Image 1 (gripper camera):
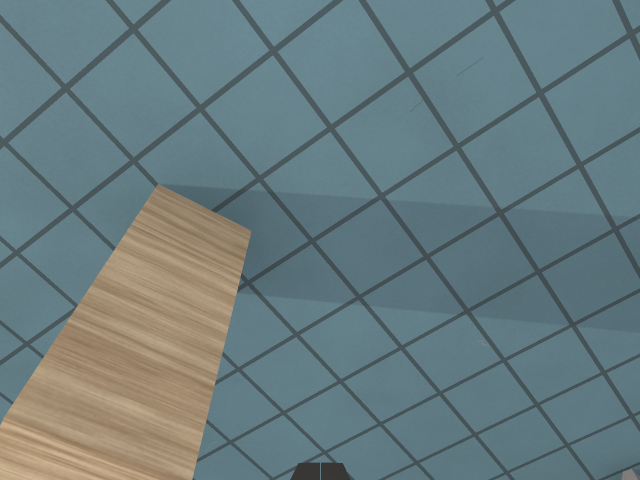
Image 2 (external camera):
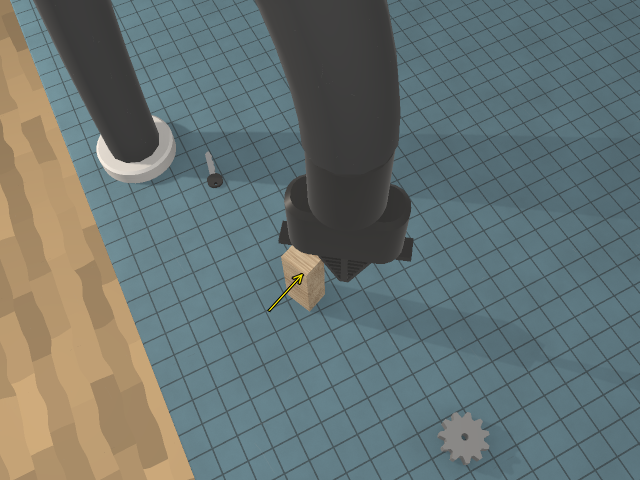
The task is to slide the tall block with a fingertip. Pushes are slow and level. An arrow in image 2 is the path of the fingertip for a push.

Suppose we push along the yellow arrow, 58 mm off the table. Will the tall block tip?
Yes.

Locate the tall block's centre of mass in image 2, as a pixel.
[304, 276]
